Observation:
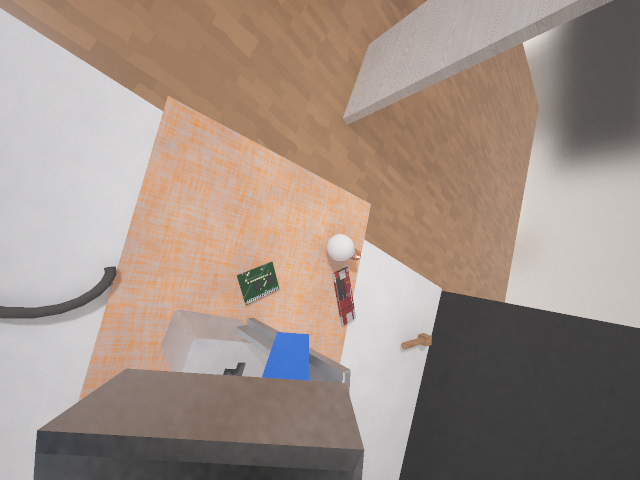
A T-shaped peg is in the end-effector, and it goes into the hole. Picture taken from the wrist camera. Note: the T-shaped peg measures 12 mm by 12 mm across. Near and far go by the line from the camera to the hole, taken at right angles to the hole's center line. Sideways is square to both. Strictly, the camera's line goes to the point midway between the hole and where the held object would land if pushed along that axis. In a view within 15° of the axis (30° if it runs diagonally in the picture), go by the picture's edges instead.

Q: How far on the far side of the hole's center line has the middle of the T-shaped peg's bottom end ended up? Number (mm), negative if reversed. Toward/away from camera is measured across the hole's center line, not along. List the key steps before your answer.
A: Tip at [243, 327], hole at [233, 372]
Gap along the axis ≈ 4.0 mm
Pushed straight in, it lands at [241, 325]
Its miss has a component of 26.8 px nearer to the camera
Scale that way ≈ 1.26 px/mm
Offset = 26.8 / 1.26 = 21.3 mm
Answer: -21.3
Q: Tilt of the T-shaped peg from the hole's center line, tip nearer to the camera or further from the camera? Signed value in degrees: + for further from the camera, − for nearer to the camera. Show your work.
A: If it were straight, the T-shaped peg would be seen about 30° from end-on
It's seen about 30° from end-on
Its back end leans 30 - 30 = 0°
Answer: 0
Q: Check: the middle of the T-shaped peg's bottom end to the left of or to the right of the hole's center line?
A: Right
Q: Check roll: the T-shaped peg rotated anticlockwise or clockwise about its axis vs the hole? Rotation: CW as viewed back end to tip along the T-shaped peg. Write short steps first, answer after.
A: Across its tip, its midline runs from [243, 335] to [244, 319]
Matched to the hole, that would run from [241, 336] to [246, 319]
So it's rolled about 16° anticlockwise
Answer: Anticlockwise
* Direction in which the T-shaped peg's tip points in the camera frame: [-0.64, -0.01, 0.77]
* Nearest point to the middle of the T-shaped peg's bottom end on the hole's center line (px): [235, 375]
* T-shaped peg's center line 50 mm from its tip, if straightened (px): [282, 358]
